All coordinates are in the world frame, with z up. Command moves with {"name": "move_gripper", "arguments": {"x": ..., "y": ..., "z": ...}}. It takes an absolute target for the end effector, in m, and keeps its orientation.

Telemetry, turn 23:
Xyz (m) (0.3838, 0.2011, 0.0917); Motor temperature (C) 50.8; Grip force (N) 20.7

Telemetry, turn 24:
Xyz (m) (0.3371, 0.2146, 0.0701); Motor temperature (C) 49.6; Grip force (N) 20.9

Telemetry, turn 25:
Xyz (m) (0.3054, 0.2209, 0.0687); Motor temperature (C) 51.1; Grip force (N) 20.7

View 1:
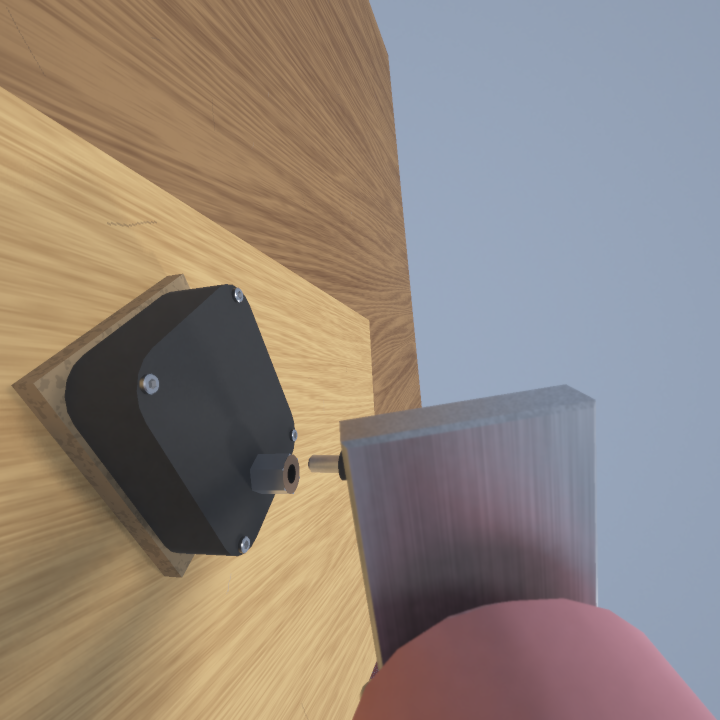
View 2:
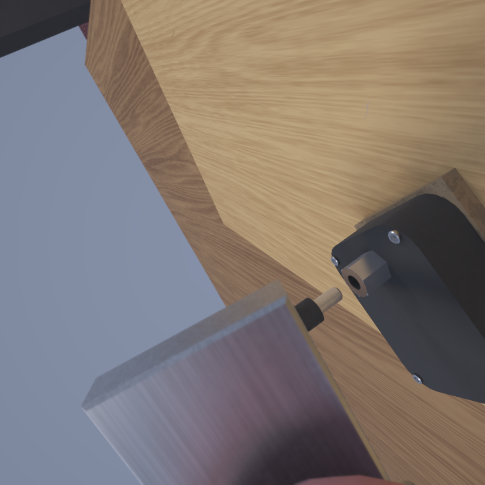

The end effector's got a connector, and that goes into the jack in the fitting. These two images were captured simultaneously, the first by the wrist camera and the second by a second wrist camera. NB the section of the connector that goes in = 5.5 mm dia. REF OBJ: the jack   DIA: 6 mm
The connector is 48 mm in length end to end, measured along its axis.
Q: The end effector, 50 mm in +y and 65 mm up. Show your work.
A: Now at (0.3054, 0.2209, 0.0687)
Move by (0.0000, 0.0500, 0.0650)
x: 0.3054 + 0.0000 = 0.3054
y: 0.2209 + 0.0500 = 0.2709
z: 0.0687 + 0.0650 = 0.1337
=> {"name": "move_gripper", "arguments": {"x": 0.3054, "y": 0.2709, "z": 0.1337}}
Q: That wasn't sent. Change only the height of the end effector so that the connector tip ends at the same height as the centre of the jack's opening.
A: {"name": "move_gripper", "arguments": {"x": 0.3054, "y": 0.2209, "z": 0.0635}}
